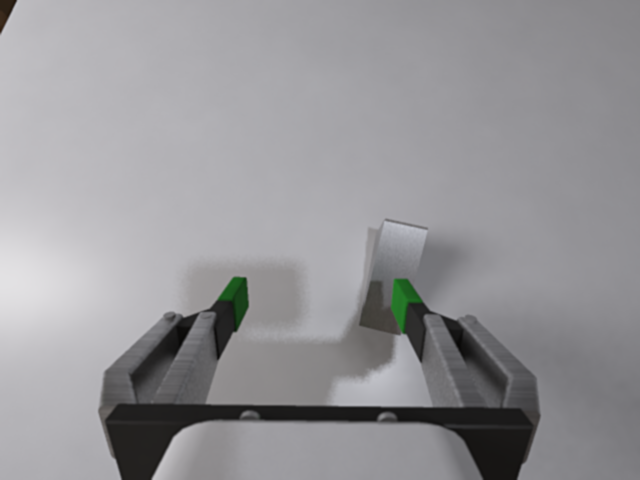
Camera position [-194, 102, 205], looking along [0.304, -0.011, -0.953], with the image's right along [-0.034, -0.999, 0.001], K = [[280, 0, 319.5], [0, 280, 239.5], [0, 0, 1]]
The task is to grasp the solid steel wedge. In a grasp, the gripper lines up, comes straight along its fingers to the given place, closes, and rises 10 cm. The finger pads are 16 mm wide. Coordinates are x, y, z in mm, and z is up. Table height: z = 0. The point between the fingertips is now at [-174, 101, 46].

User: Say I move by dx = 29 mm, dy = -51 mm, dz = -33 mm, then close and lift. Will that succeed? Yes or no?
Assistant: Yes

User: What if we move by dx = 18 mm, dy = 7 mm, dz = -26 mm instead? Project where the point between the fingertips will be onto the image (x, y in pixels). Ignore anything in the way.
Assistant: [308, 270]

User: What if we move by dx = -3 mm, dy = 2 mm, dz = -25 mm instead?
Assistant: [317, 302]

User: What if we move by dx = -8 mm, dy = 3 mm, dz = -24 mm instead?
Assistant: [316, 310]

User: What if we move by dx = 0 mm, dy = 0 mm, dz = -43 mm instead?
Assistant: [320, 300]

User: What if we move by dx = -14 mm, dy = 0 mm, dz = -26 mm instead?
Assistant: [320, 320]

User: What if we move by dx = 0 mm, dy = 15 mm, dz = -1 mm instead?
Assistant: [294, 294]
